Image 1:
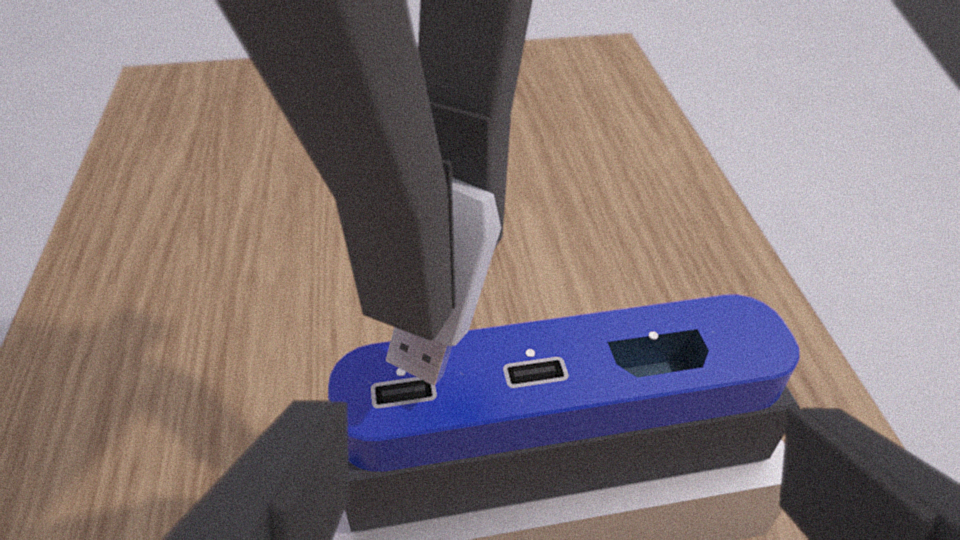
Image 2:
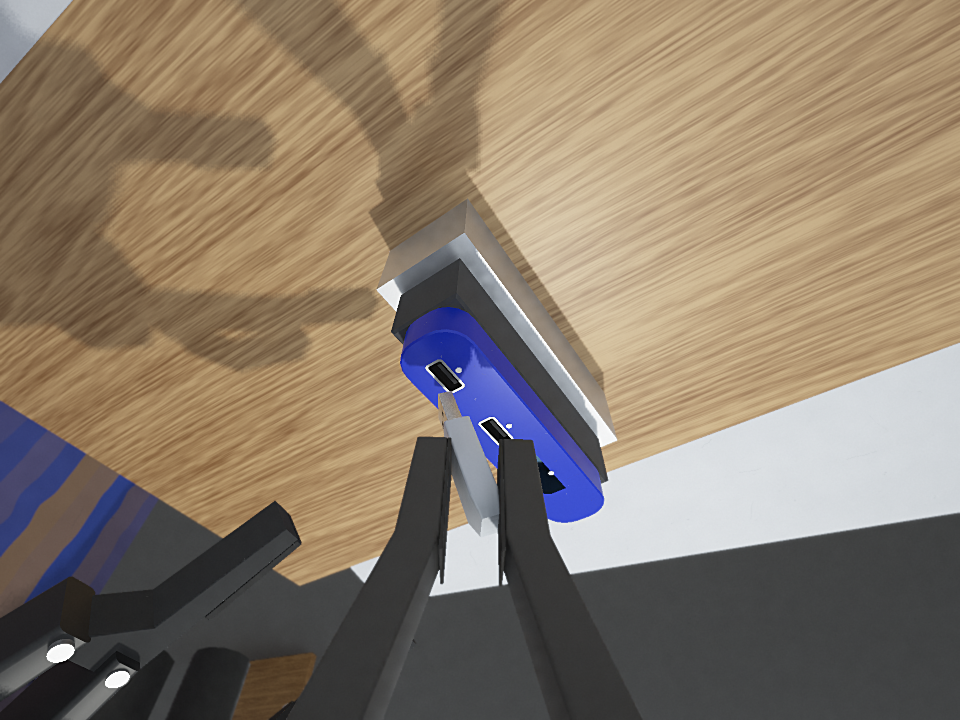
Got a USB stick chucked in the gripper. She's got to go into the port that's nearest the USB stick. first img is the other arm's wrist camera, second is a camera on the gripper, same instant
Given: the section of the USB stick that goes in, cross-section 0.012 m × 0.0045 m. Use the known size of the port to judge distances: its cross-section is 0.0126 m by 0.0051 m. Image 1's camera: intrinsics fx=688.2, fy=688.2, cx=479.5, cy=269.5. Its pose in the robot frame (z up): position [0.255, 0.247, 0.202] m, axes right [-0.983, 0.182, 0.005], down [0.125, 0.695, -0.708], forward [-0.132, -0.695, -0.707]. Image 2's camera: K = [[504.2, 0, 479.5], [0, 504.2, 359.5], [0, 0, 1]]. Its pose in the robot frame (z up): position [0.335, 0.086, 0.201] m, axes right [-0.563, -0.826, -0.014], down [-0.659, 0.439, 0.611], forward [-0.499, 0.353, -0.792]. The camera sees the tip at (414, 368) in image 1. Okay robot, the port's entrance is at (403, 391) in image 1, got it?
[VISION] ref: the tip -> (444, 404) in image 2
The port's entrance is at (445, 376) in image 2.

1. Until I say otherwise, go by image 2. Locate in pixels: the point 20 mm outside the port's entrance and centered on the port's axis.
(440, 419)

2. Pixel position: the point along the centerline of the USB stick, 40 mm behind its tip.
(486, 516)

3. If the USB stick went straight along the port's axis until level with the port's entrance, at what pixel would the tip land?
(446, 384)

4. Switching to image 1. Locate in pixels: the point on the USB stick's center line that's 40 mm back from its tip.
(460, 202)

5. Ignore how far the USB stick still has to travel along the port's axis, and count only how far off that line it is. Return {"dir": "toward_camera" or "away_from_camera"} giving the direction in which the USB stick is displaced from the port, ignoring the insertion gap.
{"dir": "toward_camera"}

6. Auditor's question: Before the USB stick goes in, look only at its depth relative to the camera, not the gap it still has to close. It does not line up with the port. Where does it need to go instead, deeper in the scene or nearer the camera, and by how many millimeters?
Deeper in the scene, 1.4 mm

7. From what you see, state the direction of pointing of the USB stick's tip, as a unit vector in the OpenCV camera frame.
[-0.26, 0.84, 0.48]

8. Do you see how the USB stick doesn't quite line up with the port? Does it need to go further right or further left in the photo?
It needs to go further left.

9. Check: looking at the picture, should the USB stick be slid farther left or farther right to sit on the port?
Farther left

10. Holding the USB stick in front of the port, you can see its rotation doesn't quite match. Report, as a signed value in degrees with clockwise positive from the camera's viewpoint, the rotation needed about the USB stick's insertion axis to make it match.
-36 degrees

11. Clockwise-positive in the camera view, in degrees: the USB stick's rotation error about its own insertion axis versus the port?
36°

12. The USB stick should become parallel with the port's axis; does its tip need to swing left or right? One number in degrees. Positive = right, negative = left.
17

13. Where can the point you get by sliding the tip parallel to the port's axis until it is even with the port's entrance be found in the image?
(417, 395)

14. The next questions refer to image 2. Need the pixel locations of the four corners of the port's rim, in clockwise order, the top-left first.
(427, 367), (439, 360), (462, 385), (450, 392)

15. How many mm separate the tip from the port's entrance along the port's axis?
9.7 mm

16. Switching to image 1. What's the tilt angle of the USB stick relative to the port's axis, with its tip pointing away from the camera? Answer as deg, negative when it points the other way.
-12

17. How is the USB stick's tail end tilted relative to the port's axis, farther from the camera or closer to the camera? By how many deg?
Farther, 12 degrees
